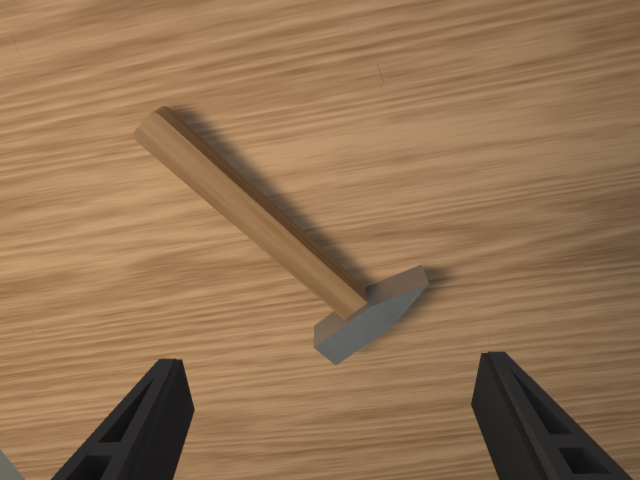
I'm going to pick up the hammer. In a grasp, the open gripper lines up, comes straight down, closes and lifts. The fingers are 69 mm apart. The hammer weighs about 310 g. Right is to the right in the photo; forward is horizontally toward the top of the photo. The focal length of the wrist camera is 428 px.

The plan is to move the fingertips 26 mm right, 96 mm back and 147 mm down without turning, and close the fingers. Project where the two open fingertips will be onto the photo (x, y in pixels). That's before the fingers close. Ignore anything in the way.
[311, 314] and [417, 311]

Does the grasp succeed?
Yes

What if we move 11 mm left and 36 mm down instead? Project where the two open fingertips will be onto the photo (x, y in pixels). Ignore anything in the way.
[184, 297] and [403, 292]

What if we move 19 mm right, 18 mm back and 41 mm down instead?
[283, 329] and [484, 325]

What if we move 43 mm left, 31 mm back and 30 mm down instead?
[99, 379] and [302, 375]

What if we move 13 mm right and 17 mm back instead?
[249, 432] and [515, 427]
